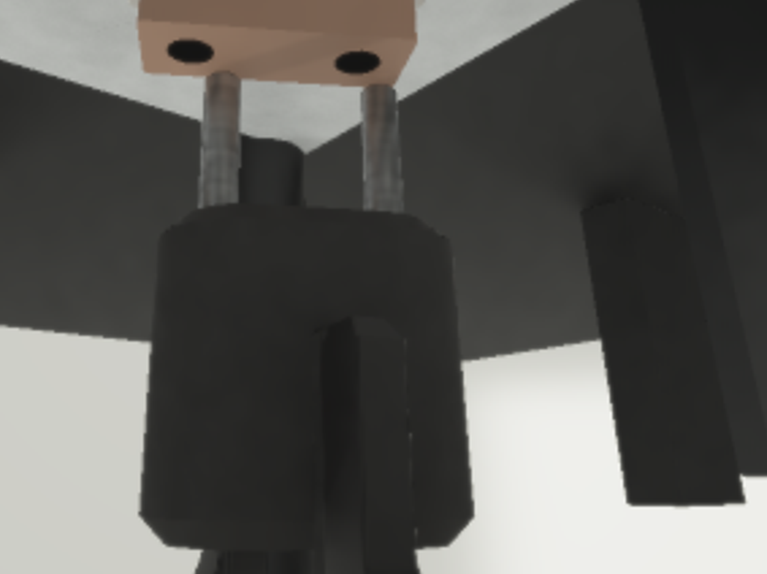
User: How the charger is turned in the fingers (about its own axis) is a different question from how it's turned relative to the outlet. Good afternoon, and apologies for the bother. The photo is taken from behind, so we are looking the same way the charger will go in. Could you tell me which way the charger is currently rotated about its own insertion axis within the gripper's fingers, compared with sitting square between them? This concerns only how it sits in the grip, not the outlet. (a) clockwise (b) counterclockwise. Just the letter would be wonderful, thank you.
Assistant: b
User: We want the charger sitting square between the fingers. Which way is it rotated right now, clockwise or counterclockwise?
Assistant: Right now it's rotated counterclockwise, by 12.4°.
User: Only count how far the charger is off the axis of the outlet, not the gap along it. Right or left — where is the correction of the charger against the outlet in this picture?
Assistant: Left
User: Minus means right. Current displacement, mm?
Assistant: -3.2 mm
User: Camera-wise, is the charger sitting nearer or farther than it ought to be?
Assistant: farther
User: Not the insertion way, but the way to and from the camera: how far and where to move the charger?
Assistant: 5.9 mm closer to the camera
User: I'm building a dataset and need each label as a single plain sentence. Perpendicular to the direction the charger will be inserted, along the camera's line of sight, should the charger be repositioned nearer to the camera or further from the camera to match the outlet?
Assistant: It should be repositioned nearer to the camera.
